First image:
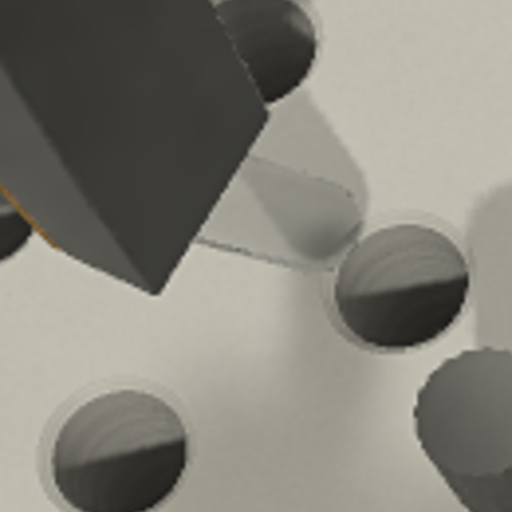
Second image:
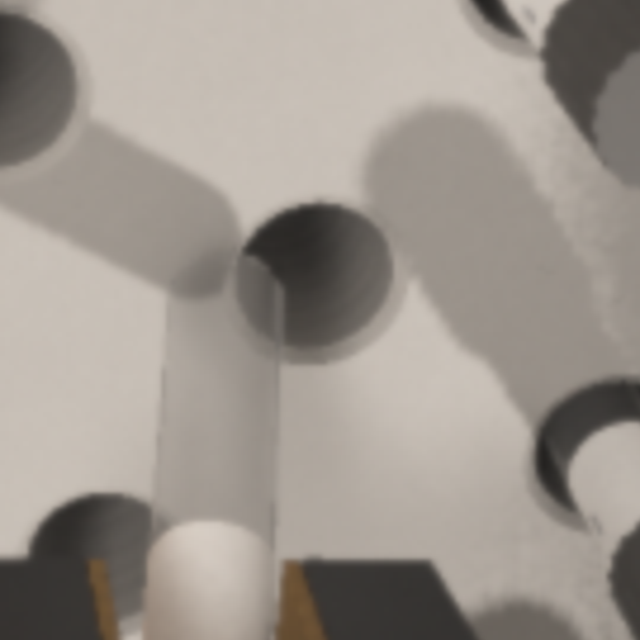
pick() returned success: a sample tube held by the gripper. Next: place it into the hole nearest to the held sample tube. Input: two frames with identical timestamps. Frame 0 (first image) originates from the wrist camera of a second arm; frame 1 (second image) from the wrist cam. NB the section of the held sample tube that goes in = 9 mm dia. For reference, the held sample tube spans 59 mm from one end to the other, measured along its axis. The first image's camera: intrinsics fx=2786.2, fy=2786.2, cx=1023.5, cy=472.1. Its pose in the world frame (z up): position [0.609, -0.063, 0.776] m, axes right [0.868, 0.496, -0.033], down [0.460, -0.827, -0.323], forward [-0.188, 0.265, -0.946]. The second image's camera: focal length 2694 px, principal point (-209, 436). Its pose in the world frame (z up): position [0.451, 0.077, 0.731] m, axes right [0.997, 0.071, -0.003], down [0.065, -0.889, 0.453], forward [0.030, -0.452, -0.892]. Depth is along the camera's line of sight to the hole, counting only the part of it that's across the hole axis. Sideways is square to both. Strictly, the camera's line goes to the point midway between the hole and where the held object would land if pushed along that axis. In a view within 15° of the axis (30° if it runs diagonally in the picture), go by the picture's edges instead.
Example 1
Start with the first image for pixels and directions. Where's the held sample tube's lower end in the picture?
(323, 228)
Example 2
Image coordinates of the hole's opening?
(399, 281)
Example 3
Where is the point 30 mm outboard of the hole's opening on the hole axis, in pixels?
(312, 144)
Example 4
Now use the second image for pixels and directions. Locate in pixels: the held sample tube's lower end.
(225, 289)
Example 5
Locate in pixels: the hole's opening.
(315, 281)
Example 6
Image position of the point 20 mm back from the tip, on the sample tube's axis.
(216, 473)
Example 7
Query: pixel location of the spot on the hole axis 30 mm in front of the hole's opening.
(388, 453)
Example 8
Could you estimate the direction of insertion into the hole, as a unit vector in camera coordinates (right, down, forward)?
[0.00, -0.45, 0.89]
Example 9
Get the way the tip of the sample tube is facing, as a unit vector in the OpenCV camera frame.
[0.14, -0.72, 0.68]
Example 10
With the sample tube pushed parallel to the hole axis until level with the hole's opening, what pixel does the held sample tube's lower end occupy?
(219, 272)
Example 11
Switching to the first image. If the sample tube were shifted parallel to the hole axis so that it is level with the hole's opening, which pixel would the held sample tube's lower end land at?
(333, 242)
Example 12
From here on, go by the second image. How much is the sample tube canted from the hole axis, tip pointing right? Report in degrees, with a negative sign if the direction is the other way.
15
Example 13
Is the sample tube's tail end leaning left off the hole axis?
yes
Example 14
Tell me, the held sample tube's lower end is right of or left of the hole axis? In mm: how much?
7 mm left
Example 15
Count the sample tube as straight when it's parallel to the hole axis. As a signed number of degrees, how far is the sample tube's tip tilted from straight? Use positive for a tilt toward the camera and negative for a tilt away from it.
+15°
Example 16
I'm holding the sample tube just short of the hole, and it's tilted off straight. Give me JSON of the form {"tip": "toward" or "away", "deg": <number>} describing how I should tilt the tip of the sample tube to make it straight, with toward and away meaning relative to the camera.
{"tip": "away", "deg": 15}
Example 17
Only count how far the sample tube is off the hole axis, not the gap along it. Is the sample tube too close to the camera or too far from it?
Too close
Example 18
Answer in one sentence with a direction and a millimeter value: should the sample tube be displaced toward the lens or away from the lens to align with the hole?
It should be displaced 4 mm away from the lens.
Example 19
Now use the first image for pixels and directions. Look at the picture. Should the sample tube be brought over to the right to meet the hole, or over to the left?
right
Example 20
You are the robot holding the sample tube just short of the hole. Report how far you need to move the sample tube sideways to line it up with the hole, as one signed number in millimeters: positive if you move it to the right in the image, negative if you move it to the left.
+7 mm
